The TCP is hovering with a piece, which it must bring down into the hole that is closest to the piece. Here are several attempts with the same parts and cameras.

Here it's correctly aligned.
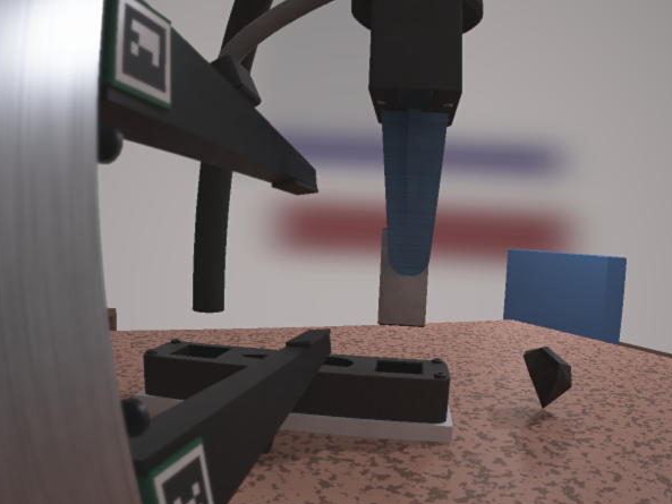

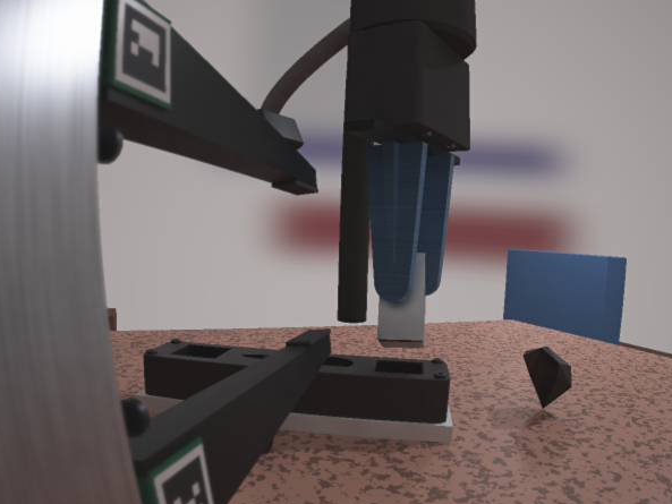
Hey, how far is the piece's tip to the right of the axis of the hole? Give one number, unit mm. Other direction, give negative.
1
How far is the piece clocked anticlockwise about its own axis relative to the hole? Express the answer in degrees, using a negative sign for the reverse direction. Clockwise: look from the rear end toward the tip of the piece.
-4
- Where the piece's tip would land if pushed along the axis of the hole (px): (400, 364)
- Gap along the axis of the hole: 11 mm
